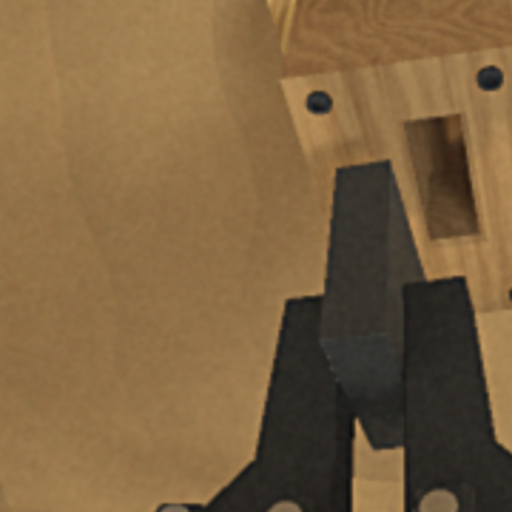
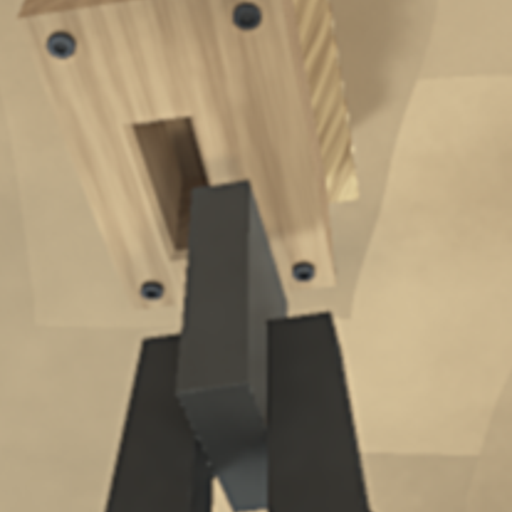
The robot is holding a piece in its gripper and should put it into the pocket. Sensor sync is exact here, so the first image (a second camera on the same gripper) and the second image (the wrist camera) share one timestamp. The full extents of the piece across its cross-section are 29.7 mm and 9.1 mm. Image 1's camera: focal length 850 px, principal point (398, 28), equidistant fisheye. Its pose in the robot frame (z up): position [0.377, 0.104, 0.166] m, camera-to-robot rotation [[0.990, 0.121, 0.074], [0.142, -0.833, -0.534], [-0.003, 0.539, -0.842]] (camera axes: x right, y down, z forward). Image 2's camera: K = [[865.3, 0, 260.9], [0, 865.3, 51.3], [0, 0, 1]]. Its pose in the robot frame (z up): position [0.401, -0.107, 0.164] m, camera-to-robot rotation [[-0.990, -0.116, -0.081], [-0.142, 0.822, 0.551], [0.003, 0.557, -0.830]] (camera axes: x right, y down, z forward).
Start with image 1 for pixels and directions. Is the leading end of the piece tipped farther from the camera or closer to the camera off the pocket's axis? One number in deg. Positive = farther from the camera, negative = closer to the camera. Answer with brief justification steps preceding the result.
If it were straight, the piece would be seen about 46° from end-on
It's seen about 45° from end-on
Its rear end leans 46 - 45 = 1° closer to the camera, so its leading end points farther from the camera
Answer: 1
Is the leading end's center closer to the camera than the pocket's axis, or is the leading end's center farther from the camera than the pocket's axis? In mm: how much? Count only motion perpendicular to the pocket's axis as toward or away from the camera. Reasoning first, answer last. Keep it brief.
Image 1: leading end at (383, 226), pocket at (444, 185)
Image 2: leading end at (242, 247), pocket at (181, 192)
Let g be the gap along the axis, d the offset away from image 1's camera, and s the offset to the right in image 1
s ≈ -10.8 mm
In image 1 it looks 6.5 mm out along the axis: 0.69 g + 0.73 d + 0.04 s = 6.5
In image 2 it looks 8.0 mm out along the axis: 0.69 g - 0.72 d + 0.11 s = 8.0
Solving: g = 11.7 mm, d = -1.6 mm
Answer: Closer, 1.6 mm
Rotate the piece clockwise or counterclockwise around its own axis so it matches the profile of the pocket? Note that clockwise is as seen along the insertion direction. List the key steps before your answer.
Across its leading end, its midline runs from (358, 230) to (409, 222)
Matched to the pocket, that would run from (358, 229) to (409, 223)
So it's rolled about 2° counterclockwise
Answer: Clockwise
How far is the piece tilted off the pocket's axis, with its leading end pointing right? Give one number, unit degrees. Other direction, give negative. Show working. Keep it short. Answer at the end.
Leading end at (383, 226)
30 mm back along its center line: (379, 368)
If it were straight, that would be at (380, 370)
The difference has a component of 1.0 px left
At about 6.81 px/mm, that's 1.0 / 6.81 = 0.1 mm
Its rear end leans asin(0.1 / 30) = 0° that way
Answer: 0
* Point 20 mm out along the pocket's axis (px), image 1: (448, 267)
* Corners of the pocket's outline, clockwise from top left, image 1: (402, 126), (460, 118), (480, 238), (429, 244)
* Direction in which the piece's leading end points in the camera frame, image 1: [0.01, -0.52, 0.85]
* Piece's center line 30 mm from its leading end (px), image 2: (240, 415)
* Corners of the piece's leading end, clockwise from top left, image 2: (192, 187), (249, 178), (287, 301), (236, 308)
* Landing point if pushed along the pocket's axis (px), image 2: (243, 197)
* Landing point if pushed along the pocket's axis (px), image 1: (384, 180)
